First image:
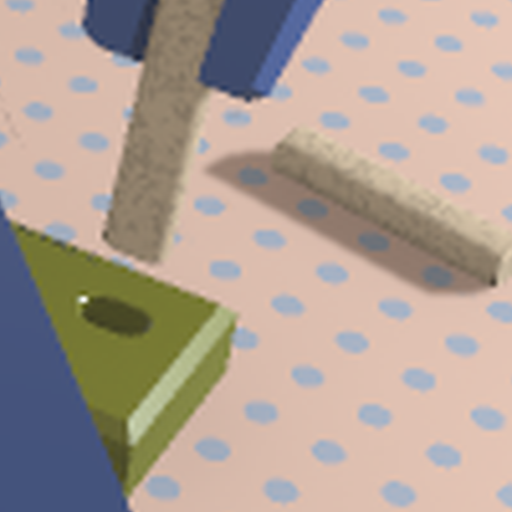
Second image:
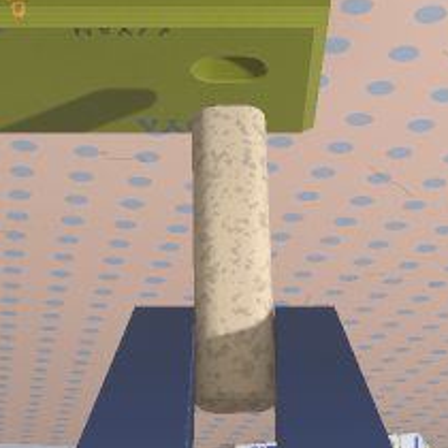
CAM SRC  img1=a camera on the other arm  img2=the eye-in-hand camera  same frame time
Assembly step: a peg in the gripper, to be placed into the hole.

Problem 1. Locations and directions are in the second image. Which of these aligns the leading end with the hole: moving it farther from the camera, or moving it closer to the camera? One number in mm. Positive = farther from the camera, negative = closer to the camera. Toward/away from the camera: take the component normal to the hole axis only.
4

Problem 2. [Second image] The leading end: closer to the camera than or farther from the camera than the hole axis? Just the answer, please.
closer

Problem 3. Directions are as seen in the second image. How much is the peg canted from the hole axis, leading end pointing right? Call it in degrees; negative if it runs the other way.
-1

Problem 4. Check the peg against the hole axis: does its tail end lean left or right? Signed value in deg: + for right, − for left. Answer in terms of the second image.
1

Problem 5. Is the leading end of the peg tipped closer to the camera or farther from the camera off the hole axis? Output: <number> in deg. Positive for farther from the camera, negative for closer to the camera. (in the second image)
7

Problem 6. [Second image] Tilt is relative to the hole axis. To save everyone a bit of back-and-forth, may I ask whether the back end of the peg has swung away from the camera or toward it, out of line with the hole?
Toward
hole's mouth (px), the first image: (114,315)
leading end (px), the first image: (135,248)
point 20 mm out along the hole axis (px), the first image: (135,186)
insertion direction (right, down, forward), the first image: [-0.05, 0.81, 0.59]
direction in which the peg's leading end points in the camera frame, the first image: [-0.13, 0.85, 0.51]
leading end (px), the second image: (228,116)
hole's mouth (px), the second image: (229,70)
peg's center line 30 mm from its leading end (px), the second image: (234,344)
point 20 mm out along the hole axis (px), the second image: (228,217)
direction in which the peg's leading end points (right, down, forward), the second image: [-0.03, -0.90, 0.43]
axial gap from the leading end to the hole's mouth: 8 mm
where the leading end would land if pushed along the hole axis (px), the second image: (228,55)
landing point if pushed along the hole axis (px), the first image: (127,300)

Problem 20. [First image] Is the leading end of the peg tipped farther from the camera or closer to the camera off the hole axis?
closer
